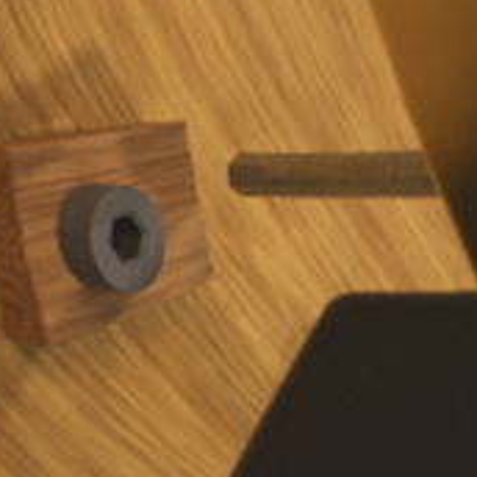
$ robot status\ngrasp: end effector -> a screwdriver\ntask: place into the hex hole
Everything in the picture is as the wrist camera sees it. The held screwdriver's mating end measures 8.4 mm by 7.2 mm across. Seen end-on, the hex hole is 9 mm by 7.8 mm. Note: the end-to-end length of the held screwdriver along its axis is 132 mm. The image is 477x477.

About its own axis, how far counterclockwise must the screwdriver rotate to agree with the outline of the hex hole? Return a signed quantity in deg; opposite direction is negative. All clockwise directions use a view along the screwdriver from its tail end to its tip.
-23
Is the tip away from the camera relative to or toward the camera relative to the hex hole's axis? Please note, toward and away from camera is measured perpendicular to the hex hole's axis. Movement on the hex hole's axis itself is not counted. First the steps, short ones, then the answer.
Tip at [237, 174], hex hole at [129, 239]
Gap along the axis ≈ 10.1 mm
Pushed straight in, it lands at [201, 175]
Its miss has a component of 76.0 px away from the camera
Scale that way ≈ 3.54 px/mm
Offset = 76.0 / 3.54 = 21.5 mm
=> away
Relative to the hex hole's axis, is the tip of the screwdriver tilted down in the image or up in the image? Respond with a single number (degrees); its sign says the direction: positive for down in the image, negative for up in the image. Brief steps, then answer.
Tip at [237, 174]
30 mm back along its center line: [364, 175]
If it were straight, that would be at [364, 169]
The difference has a component of 5.3 px down in the image
At about 5.64 px/mm, that's 5.3 / 5.64 = 0.9 mm
Its tail end leans asin(0.9 / 30) = 2° that way, so its tip points up in the image
=> -2
